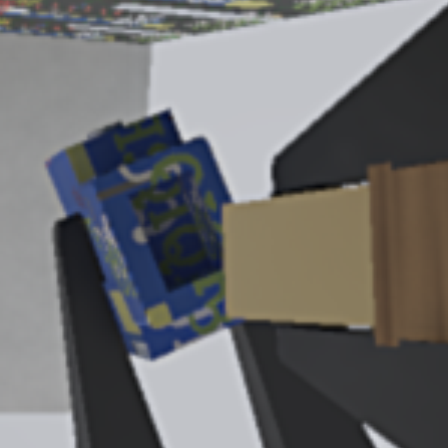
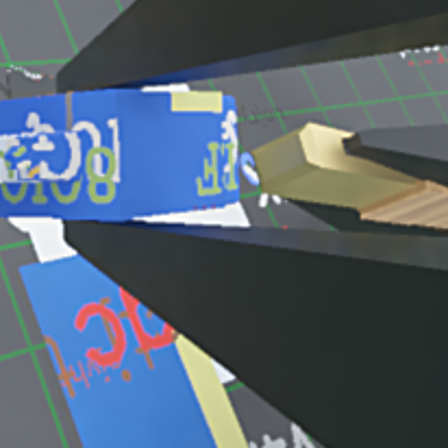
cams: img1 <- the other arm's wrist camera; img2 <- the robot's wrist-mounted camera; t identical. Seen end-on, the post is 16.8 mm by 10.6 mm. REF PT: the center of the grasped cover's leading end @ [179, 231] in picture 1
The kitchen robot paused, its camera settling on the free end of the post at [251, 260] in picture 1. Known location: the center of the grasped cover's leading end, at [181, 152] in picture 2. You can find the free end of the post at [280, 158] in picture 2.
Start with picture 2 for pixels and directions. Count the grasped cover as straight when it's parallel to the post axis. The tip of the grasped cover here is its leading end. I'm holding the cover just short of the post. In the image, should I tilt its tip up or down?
Down
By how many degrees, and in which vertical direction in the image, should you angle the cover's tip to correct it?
7.5° down
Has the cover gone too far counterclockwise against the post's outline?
No
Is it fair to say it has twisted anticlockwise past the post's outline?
No
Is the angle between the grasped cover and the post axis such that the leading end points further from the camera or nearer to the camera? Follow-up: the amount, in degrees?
further, 4.7°
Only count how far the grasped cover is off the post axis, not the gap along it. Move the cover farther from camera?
No
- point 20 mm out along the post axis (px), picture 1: [200, 262]
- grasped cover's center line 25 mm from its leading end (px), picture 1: [150, 235]
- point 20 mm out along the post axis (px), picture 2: [225, 147]
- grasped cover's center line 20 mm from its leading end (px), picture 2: [118, 154]
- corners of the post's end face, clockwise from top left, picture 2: [254, 155], [299, 133], [307, 161], [261, 182]
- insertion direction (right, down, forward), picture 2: [0.72, 0.13, 0.68]
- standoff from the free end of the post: 28.1 mm
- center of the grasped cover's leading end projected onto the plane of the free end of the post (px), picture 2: [260, 166]
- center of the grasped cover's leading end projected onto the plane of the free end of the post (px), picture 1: [248, 224]
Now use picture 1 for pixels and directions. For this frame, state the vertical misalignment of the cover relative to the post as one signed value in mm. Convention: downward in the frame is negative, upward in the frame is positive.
+5.5 mm
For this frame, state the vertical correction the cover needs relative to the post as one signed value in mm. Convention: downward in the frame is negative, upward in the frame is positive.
-5.5 mm
